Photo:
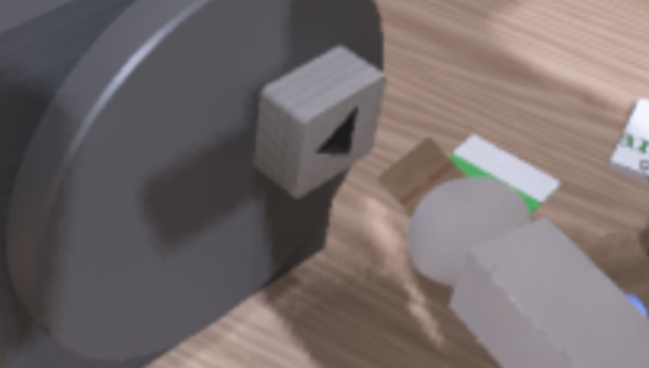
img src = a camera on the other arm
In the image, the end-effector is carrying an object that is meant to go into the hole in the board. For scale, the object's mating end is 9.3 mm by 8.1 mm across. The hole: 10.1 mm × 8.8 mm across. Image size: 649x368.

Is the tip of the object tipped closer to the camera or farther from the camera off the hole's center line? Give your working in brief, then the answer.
If it were straight, the object would be seen about 66° from end-on
It's seen about 58° from end-on
Its back end leans 66 - 58 = 8° closer to the camera, so its tip points farther from the camera
Final answer: farther
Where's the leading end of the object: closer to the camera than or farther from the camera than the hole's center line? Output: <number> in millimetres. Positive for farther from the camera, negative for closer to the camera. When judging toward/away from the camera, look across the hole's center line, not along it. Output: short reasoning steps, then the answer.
Tip at [407, 165], hole at [340, 137]
Gap along the axis ≈ 12.3 mm
Pushed straight in, it lands at [344, 121]
Its miss has a component of 6.9 px closer to the camera
Scale that way ≈ 3.15 px/mm
Offset = 6.9 / 3.15 = 2.2 mm
Final answer: -2.2
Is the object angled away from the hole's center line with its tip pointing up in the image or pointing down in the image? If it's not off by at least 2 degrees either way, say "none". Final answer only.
up
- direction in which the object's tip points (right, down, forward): [-0.48, -0.67, 0.57]
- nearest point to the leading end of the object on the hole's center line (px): [402, 182]
